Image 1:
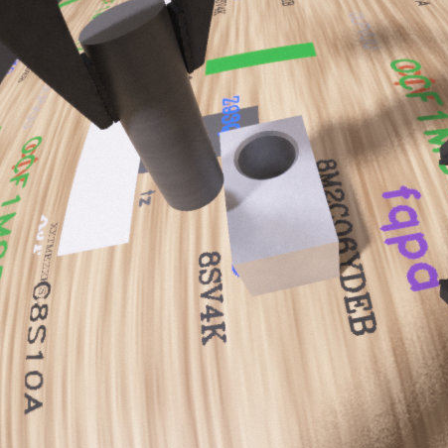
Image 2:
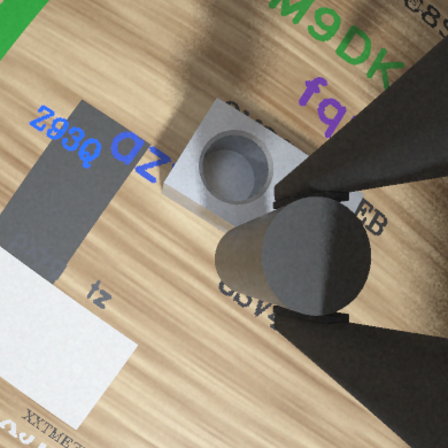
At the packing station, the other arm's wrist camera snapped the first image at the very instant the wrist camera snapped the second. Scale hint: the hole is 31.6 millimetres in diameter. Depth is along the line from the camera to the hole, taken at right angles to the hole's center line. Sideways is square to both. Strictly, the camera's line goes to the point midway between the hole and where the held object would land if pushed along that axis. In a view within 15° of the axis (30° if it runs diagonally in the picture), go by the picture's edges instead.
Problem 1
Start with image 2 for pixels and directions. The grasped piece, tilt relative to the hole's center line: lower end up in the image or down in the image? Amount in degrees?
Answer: 1 degree down

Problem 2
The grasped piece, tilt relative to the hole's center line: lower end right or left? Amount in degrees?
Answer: 0 degrees

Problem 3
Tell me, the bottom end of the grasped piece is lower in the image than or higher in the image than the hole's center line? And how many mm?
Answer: 43 mm lower

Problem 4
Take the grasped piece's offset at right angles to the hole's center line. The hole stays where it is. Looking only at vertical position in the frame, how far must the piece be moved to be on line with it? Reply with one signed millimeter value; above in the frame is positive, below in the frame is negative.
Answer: +43 mm
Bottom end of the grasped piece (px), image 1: (193, 184)
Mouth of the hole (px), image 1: (266, 154)
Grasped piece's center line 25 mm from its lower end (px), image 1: (175, 147)
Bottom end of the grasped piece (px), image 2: (249, 259)
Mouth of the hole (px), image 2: (236, 166)
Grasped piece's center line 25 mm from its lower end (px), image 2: (262, 258)
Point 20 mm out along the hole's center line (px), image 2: (244, 158)
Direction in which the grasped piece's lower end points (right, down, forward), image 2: [0.02, 0.01, 1.00]
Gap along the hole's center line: 17 mm
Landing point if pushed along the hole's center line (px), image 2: (241, 259)
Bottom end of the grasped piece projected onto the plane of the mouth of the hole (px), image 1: (204, 204)

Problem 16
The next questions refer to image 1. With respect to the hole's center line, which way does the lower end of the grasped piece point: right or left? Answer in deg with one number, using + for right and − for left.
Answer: -1
